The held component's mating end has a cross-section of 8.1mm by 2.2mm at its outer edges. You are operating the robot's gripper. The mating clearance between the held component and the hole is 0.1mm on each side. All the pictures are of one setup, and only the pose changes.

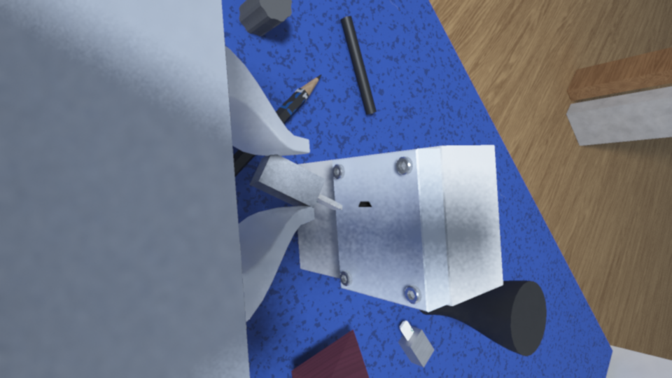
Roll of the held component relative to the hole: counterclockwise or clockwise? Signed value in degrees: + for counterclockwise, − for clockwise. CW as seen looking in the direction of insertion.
0

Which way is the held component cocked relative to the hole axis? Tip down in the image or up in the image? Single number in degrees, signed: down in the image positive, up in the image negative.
31
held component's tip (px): (339, 207)
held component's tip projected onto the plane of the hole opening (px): (367, 204)
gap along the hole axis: 14.6 mm

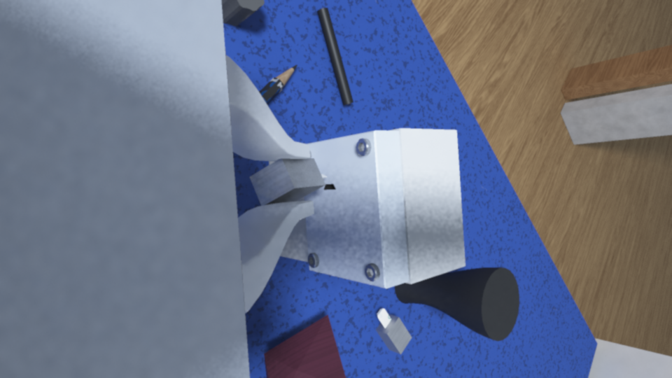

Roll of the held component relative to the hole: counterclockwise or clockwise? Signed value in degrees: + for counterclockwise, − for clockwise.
22

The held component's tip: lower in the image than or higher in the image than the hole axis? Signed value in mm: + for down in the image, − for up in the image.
-3.6
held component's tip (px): (319, 178)
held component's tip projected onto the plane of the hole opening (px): (329, 178)
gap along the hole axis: 5.0 mm

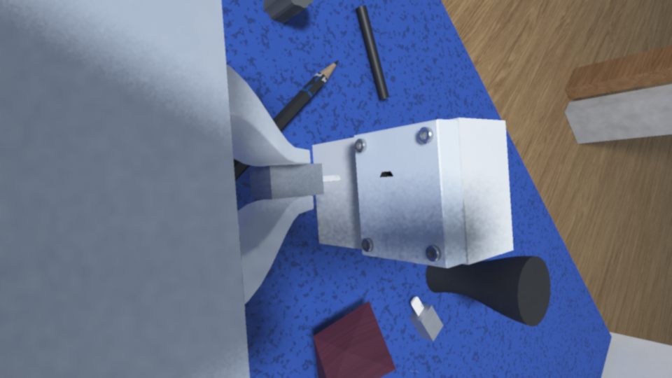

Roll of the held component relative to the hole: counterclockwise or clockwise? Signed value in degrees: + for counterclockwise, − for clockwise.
0

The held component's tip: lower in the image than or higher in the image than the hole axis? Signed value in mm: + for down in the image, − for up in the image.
0.0

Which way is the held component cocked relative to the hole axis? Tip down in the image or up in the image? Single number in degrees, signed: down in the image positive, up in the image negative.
0
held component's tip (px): (335, 177)
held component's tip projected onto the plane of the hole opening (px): (386, 174)
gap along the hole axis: 28.9 mm

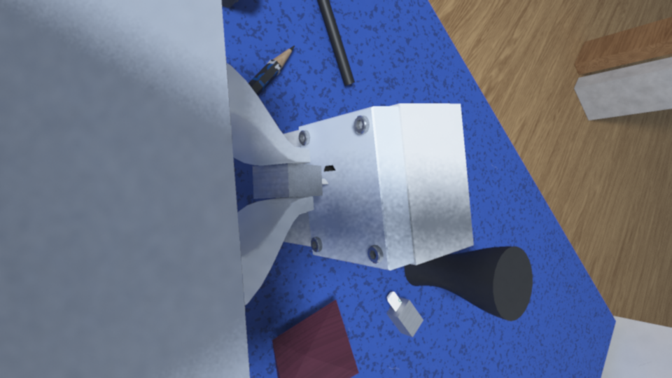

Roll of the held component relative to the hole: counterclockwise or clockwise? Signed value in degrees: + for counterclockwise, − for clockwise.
0

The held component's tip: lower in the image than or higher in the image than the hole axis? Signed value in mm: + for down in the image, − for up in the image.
5.1

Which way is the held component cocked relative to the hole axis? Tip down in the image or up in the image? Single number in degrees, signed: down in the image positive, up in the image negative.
5
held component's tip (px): (321, 182)
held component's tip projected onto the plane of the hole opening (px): (325, 181)
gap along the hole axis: 2.3 mm

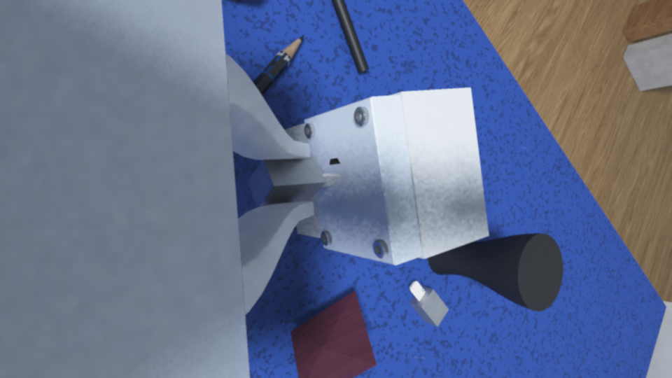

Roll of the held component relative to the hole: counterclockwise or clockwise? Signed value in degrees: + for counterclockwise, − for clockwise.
31

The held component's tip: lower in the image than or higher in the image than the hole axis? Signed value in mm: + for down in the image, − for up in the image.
6.8

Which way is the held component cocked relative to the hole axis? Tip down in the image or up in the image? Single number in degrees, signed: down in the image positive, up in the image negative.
5
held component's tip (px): (335, 178)
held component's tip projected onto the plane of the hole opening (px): (337, 178)
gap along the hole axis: 0.6 mm

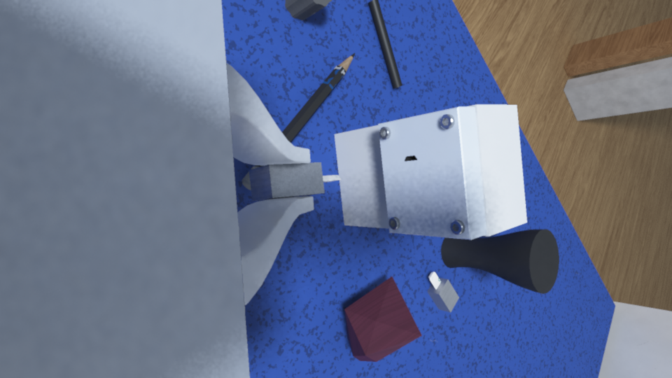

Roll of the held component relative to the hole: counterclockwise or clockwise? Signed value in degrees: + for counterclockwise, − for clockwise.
4

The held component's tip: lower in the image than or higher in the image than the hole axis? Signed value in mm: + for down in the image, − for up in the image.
4.5

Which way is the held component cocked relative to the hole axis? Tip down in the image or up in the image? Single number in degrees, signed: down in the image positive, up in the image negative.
3
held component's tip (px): (335, 178)
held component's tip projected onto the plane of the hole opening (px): (419, 166)
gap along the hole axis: 52.0 mm

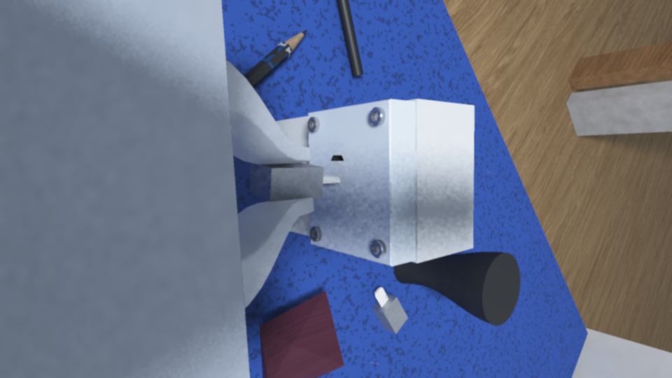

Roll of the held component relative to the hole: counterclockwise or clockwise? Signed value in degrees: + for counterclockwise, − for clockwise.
-6

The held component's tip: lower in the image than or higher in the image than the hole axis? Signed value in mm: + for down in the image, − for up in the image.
8.1

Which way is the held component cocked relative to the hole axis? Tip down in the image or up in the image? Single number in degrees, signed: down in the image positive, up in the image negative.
1
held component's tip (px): (335, 178)
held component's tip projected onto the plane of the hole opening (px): (337, 178)
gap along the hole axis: 1.2 mm

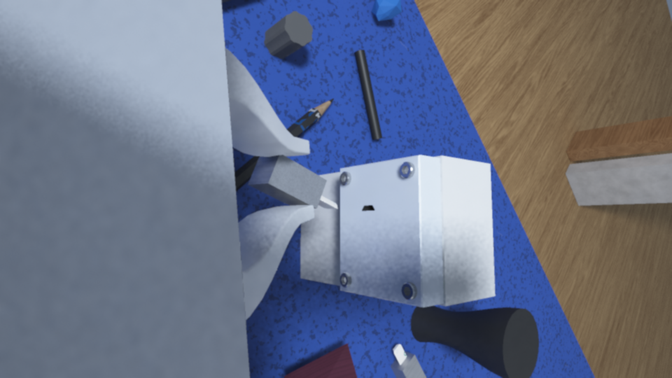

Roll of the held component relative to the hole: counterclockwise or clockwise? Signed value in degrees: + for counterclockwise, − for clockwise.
-3

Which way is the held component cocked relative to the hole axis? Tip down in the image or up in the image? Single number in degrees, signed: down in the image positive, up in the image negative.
21
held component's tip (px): (333, 206)
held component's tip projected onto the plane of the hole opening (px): (375, 208)
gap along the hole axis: 23.2 mm
